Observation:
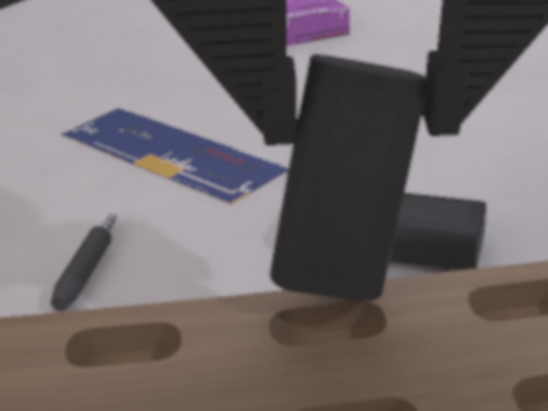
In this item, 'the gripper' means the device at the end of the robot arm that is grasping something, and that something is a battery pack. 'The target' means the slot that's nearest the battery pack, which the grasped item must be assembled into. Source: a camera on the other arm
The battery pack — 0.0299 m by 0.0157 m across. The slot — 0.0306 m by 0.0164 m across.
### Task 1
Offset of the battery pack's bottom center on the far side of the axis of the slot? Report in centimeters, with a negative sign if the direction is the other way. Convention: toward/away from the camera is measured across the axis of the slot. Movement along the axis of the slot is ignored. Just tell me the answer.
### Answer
0.67

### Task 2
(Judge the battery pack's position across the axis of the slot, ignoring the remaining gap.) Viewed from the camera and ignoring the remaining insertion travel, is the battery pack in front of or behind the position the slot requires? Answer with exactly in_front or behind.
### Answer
behind

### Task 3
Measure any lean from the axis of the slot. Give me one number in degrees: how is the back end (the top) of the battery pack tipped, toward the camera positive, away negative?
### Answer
-14°

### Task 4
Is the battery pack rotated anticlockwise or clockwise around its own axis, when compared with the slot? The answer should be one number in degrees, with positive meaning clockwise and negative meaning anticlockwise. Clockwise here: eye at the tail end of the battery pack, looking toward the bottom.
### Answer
2

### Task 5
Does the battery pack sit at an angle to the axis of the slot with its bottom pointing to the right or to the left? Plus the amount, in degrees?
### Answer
12° left

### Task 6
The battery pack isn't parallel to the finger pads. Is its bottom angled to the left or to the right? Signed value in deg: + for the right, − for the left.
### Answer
-13

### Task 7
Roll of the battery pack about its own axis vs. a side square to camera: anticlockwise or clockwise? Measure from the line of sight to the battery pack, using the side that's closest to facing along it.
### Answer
Anticlockwise

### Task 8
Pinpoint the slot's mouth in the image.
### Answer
(327,323)

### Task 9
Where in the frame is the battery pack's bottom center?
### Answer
(325,285)

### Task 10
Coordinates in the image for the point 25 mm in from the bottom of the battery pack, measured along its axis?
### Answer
(343,195)

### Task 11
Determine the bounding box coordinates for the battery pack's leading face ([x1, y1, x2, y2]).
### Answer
[271, 271, 379, 300]

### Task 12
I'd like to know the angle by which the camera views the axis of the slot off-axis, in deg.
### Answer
53

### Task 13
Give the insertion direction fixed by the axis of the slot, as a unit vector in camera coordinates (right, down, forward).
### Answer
[-0.03, 0.87, 0.50]

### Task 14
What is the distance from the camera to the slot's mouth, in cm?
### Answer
23.8 cm

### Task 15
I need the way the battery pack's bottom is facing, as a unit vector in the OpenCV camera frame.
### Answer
[-0.22, 0.94, 0.25]

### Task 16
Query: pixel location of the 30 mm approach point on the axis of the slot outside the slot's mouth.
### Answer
(324,224)

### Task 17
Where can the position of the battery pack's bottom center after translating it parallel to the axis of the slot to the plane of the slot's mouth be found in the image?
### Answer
(326,307)
